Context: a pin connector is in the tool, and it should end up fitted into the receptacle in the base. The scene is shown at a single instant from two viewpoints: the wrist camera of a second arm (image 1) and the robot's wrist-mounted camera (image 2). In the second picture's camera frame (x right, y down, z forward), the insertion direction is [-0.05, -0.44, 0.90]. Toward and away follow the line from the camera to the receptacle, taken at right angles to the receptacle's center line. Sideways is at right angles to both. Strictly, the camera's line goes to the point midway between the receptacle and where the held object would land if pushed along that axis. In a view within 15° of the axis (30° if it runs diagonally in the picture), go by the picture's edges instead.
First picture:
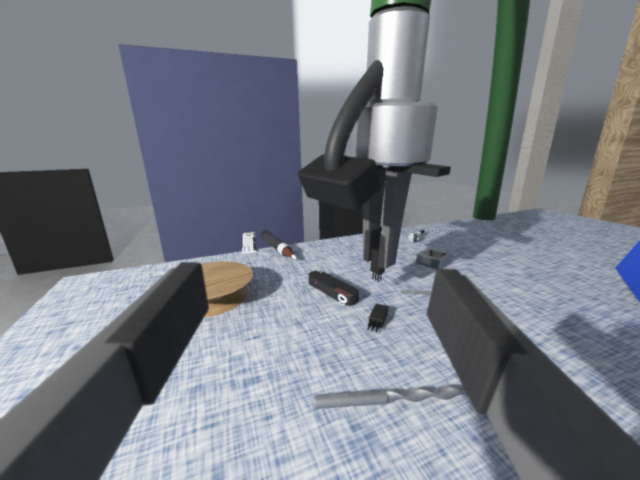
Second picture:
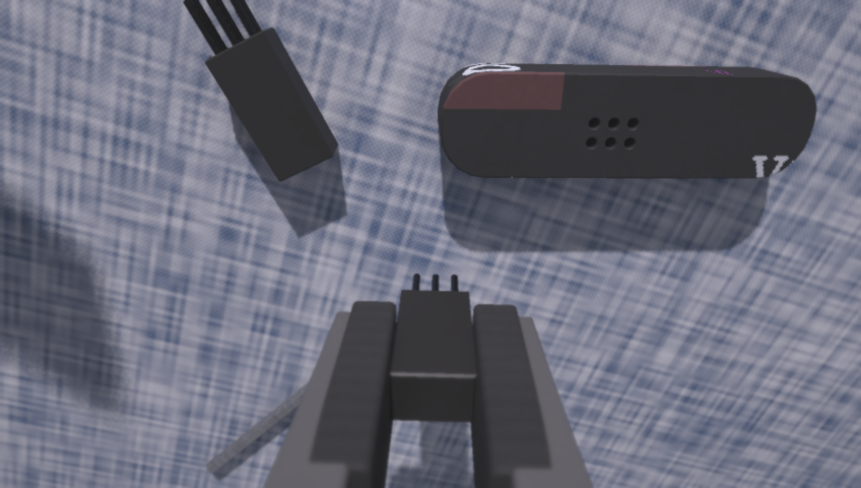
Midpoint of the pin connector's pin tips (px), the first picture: (376, 280)
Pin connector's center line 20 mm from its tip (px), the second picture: (433, 345)
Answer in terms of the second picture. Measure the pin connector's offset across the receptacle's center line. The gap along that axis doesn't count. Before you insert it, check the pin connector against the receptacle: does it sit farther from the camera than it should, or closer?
Farther
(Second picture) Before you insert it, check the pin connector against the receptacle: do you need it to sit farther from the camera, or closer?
Closer
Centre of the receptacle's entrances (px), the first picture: (334, 282)
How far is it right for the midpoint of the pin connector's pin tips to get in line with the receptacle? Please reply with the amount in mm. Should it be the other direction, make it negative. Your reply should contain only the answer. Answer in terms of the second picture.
40.8
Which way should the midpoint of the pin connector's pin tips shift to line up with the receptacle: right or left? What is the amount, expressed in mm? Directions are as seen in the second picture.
40.8 mm right
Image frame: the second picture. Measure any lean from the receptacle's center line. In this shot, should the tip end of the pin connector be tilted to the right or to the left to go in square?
It should be tilted to the left.
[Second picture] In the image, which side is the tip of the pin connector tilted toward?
Right
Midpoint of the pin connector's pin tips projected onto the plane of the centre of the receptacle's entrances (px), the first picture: (376, 285)
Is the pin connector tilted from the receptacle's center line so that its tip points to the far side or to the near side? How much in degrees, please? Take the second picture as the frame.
3° to the far side
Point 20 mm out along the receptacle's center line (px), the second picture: (657, 167)
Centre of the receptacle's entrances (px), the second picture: (612, 133)
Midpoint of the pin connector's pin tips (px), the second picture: (435, 285)
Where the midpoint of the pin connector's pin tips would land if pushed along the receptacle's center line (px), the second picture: (434, 271)
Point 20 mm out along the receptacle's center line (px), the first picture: (334, 264)
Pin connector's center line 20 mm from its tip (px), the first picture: (378, 262)
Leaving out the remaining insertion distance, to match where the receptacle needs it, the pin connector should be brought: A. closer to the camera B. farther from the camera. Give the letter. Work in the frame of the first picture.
B
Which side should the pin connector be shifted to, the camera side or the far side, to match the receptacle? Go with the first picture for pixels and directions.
The far side, 1.8 mm.
